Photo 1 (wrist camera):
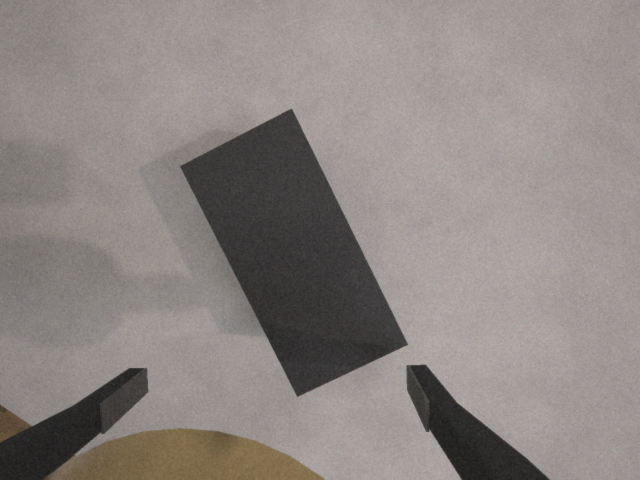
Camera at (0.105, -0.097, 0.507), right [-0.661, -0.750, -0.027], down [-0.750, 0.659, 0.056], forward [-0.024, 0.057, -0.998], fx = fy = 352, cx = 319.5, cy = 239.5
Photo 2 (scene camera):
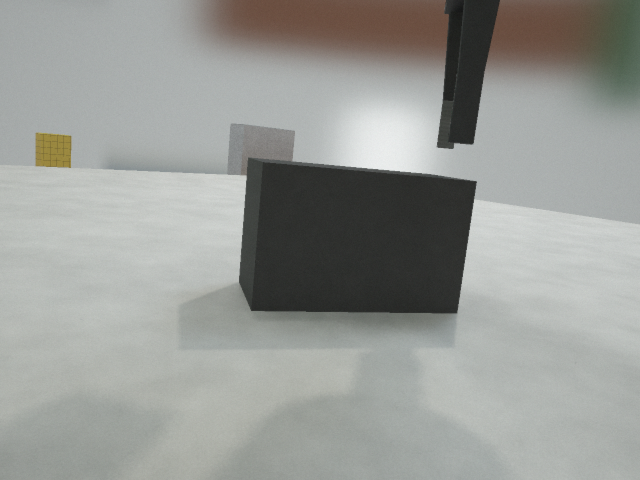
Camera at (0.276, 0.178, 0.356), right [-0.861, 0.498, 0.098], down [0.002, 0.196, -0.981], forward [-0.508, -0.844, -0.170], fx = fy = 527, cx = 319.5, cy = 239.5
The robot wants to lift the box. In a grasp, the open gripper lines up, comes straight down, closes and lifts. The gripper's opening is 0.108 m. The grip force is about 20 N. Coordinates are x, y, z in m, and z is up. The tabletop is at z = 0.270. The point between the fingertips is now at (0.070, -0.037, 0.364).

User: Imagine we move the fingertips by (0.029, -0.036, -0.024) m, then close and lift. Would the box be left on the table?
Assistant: No.
